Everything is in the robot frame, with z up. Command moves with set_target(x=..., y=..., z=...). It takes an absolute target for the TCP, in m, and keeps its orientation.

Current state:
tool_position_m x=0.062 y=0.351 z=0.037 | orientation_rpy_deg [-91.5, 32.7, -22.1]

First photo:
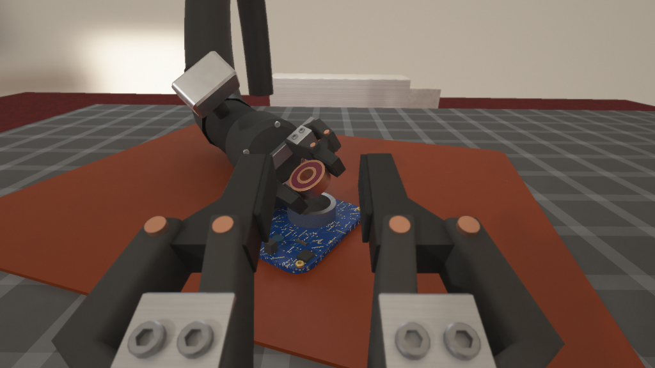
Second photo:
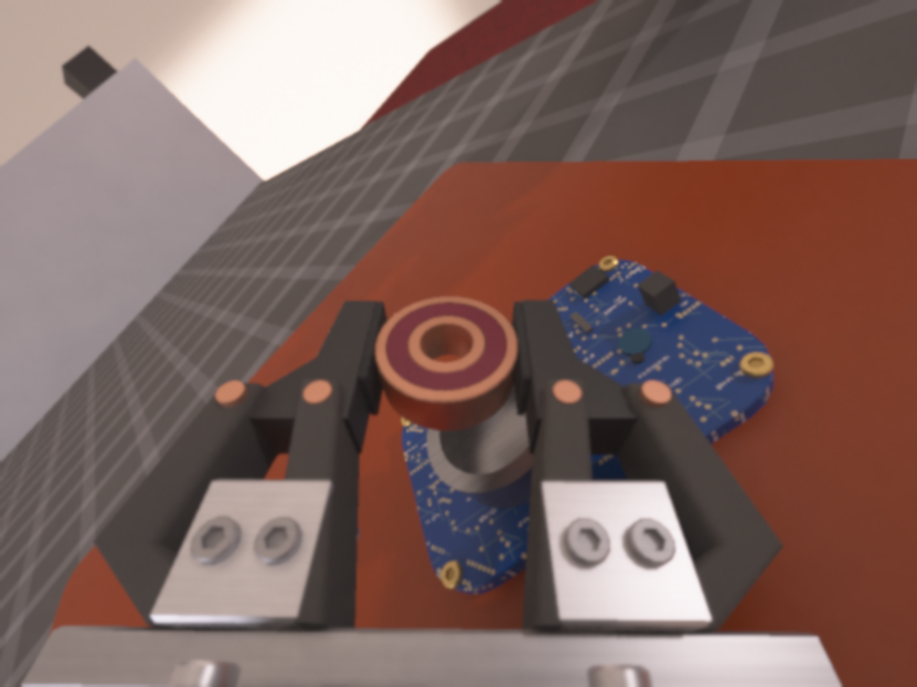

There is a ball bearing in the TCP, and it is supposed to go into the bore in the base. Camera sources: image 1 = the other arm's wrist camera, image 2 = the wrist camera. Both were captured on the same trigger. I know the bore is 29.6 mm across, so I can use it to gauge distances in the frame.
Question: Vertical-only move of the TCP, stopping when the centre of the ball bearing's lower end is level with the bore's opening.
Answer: set_target(x=0.062, y=0.351, z=0.020)
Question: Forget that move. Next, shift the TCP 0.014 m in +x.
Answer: set_target(x=0.076, y=0.351, z=0.037)
